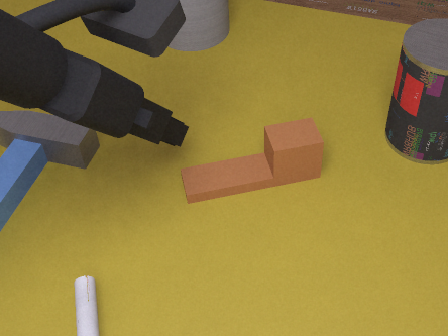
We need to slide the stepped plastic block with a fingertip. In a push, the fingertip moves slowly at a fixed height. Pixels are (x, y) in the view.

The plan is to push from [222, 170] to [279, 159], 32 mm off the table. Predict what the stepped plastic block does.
It slides, and turns counterclockwise by about 15° (seen from above).
